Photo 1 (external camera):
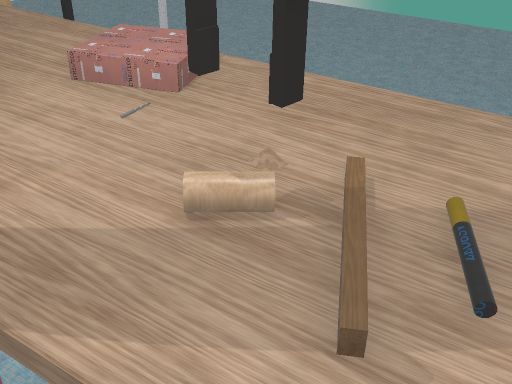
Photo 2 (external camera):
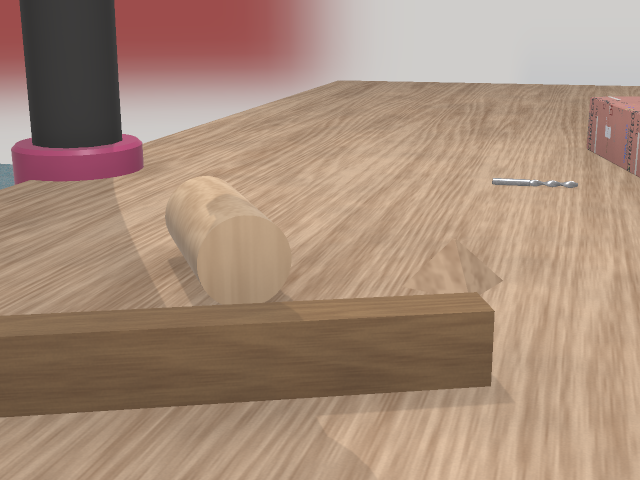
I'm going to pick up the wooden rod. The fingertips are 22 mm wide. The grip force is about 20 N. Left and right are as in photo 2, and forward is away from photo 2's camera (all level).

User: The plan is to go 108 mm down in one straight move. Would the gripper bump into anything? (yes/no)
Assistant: yes
